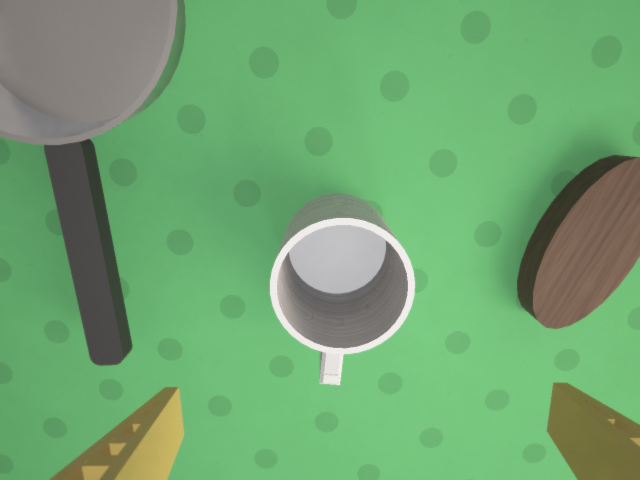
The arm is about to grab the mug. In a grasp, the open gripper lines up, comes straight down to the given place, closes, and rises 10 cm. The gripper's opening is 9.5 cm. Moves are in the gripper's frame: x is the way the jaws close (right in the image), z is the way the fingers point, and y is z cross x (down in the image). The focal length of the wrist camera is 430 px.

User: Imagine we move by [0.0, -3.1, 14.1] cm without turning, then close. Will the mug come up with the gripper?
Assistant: No.
